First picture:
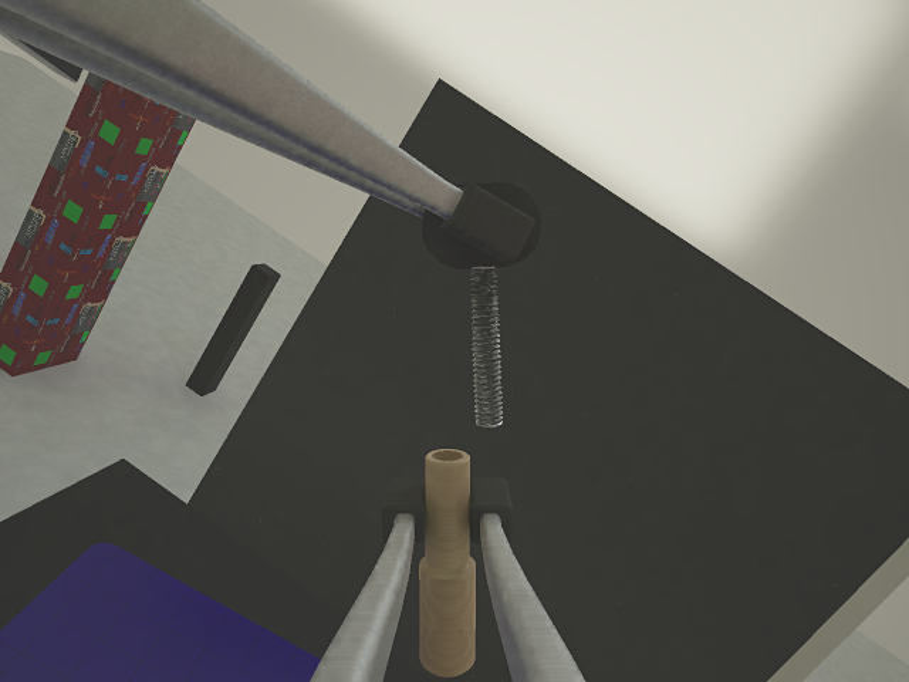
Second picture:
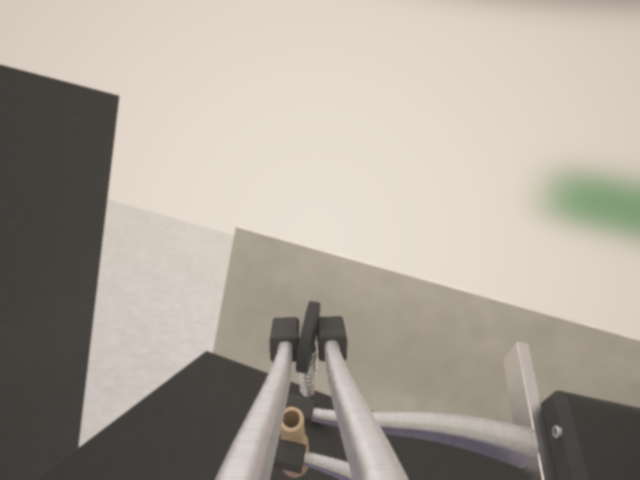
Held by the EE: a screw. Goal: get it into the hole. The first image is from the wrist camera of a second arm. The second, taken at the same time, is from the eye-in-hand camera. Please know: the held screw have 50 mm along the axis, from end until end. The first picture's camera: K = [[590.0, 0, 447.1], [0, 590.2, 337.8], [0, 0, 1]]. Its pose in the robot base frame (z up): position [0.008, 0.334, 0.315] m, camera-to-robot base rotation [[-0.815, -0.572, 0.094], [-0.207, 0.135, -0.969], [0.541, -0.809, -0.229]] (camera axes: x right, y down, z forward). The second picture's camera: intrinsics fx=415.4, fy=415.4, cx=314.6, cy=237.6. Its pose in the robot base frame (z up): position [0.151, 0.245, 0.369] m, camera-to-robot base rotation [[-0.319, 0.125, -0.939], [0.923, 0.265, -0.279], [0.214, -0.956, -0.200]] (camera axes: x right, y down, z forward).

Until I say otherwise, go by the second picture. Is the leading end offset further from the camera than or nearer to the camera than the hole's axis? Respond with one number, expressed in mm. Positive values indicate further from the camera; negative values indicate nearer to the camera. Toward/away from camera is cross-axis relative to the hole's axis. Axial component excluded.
7.3
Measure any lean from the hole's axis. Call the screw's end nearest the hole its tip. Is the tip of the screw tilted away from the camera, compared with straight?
Yes
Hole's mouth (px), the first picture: (447, 455)
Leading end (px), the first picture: (489, 423)
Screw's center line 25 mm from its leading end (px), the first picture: (484, 308)
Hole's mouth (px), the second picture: (291, 418)
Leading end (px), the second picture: (307, 389)
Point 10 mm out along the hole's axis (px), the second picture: (290, 407)
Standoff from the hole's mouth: 8.9 mm
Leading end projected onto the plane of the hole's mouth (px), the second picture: (308, 400)
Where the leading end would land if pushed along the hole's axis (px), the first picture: (488, 463)
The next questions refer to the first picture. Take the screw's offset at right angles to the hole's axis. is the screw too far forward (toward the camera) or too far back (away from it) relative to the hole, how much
too far forward, 4.8 mm
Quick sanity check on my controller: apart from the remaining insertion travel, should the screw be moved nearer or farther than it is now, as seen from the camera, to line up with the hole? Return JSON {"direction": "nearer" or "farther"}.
{"direction": "farther"}
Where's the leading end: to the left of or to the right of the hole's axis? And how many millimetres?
9.1 mm right
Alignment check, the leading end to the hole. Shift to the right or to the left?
Left
